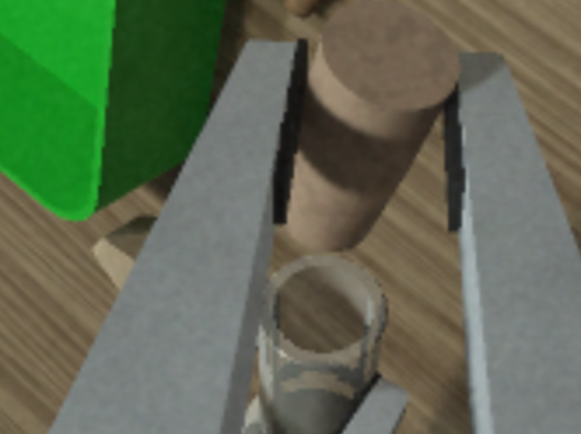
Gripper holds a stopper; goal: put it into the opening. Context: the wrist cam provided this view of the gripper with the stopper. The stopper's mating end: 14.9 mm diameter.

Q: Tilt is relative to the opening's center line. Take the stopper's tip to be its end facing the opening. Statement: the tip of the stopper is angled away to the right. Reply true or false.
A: false
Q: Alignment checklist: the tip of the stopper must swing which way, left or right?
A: right
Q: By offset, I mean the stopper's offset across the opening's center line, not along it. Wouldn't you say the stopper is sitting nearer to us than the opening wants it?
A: Yes
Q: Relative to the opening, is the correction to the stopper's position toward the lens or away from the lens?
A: Away from the lens
